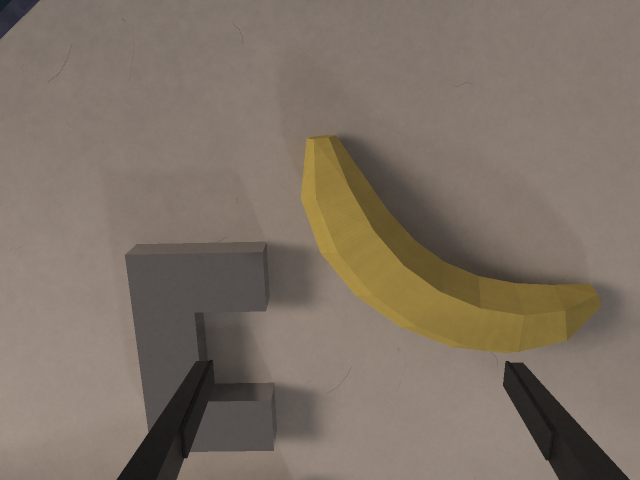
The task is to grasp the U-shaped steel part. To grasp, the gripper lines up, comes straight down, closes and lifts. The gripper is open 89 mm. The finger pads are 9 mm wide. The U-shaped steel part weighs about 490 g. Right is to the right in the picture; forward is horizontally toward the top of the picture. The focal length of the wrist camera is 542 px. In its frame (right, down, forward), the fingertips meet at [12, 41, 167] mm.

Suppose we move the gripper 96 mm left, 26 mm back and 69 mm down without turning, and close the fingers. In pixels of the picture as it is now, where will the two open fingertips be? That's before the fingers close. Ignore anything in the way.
[32, 342] and [231, 343]

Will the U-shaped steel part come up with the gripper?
Yes.
